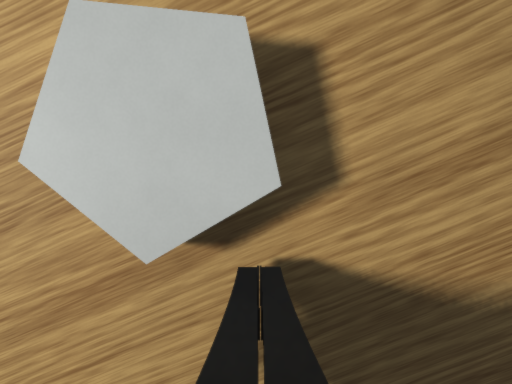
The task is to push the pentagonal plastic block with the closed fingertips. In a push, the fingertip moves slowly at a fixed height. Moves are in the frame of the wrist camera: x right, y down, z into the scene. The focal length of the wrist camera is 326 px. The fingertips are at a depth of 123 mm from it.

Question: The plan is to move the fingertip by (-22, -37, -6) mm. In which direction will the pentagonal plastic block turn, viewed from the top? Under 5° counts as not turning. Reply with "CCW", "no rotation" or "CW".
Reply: no rotation

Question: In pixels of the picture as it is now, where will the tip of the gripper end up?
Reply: (199, 182)

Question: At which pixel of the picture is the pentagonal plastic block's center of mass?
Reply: (163, 131)

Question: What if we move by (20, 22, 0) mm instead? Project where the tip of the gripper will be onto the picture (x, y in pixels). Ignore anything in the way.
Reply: (312, 338)

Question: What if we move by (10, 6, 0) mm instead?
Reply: (286, 296)
